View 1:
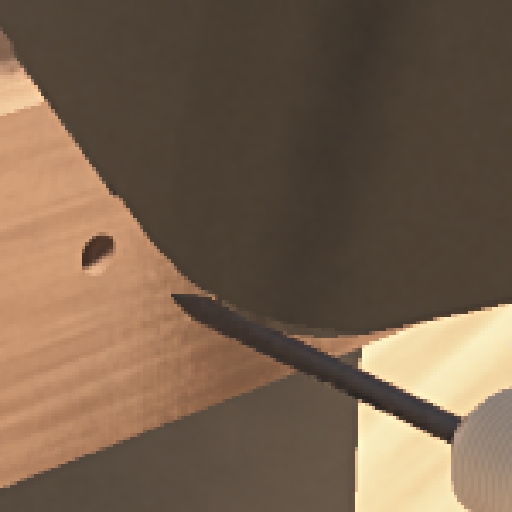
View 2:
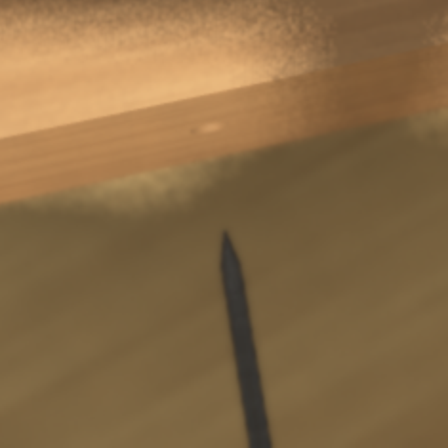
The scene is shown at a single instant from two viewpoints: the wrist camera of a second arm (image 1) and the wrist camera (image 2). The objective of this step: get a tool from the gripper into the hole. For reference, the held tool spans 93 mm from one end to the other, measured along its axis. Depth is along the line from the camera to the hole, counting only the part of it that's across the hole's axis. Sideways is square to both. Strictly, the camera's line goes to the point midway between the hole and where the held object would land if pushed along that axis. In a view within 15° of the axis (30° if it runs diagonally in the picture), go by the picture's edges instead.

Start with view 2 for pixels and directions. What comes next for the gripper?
It's lined up and straight, so slide it straight in.
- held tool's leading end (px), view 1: (171, 294)
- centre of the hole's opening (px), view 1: (98, 254)
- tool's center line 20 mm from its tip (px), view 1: (345, 378)
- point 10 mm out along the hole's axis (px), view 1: (182, 292)
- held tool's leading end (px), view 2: (224, 229)
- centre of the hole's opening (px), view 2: (209, 127)
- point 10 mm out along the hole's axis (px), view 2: (230, 236)
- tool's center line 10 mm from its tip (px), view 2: (243, 345)
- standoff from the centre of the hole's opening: 9.3 mm
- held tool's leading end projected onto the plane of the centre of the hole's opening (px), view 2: (204, 129)
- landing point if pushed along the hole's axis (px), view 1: (93, 259)
